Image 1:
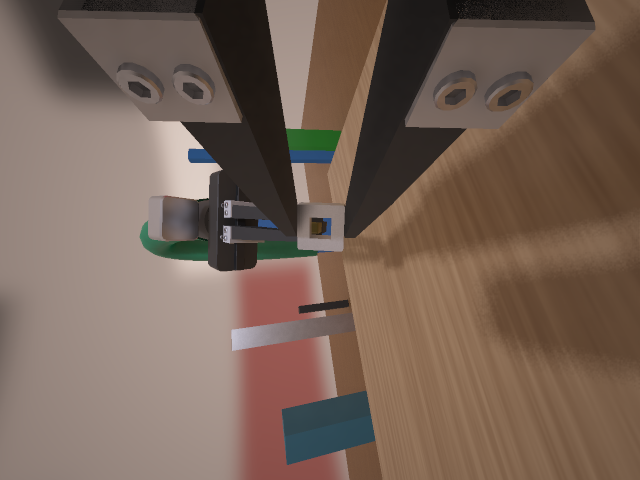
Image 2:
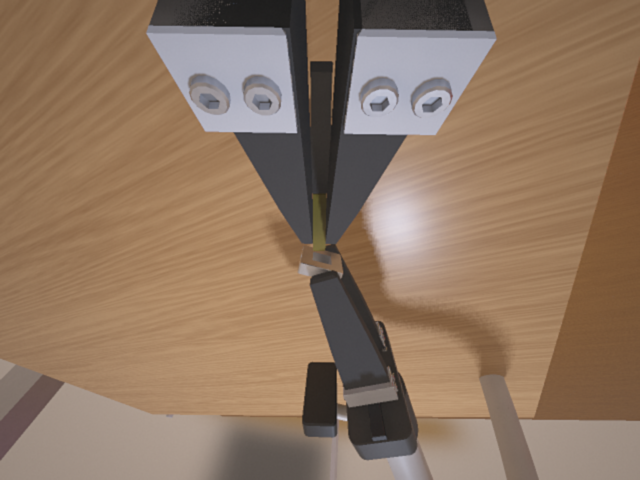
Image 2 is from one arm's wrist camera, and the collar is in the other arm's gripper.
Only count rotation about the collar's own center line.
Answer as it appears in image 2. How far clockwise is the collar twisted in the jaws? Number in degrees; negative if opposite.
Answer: 1
